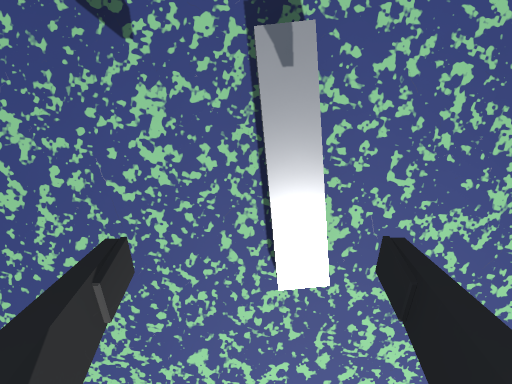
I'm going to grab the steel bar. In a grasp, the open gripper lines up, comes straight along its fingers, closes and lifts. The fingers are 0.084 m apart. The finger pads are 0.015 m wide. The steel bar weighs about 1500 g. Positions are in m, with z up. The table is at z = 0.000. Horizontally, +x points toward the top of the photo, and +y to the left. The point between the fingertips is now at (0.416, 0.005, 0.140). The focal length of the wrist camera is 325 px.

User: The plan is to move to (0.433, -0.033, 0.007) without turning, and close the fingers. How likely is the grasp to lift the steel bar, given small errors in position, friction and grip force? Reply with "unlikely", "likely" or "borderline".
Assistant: likely
